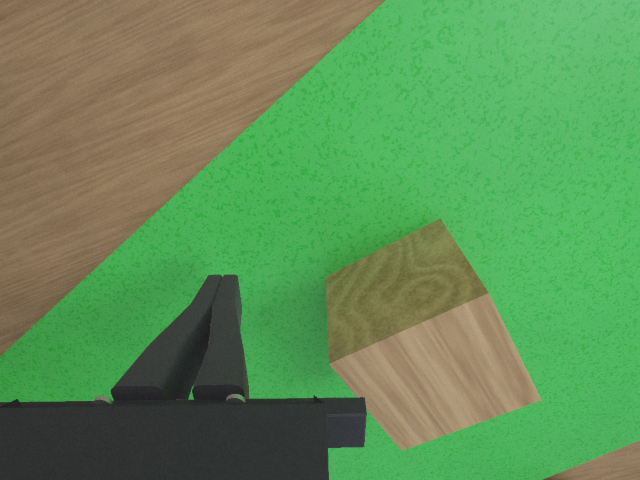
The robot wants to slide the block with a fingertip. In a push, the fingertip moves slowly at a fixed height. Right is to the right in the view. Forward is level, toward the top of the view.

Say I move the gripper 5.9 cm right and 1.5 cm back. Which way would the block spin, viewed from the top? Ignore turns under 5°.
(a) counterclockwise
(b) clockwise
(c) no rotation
c

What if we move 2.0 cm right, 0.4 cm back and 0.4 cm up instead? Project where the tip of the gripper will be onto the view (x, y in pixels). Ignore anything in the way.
(272, 307)

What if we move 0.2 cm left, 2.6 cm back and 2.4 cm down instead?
(236, 306)

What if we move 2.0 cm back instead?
(230, 329)

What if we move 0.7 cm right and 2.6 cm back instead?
(247, 339)

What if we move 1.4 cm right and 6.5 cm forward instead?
(245, 135)
